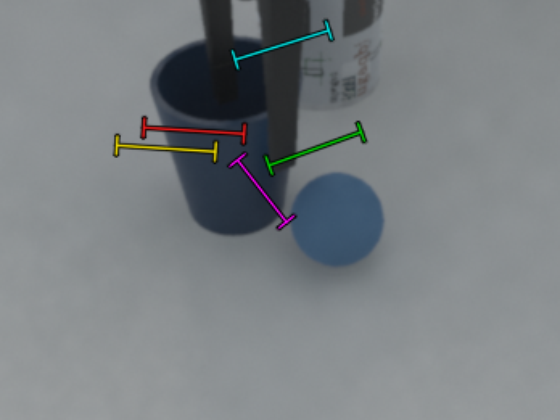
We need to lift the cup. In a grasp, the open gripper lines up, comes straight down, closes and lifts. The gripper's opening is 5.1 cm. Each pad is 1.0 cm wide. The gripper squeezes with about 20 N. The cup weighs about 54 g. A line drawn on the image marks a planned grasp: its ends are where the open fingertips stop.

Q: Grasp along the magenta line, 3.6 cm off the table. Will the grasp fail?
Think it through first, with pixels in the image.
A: Open fingertips: [237, 160] and [286, 222]
Way in: clear.
The fingers overlap it by 4.5 cm from their tips.
Width at the pads: 0.8 cm
Once gripped, the pads press on it head-on.
Weight: about 54 g
Center of mass: [232, 147], 3.1 cm horizontally from the middle of where it's gripped
The pads can hold that.
Answer: No
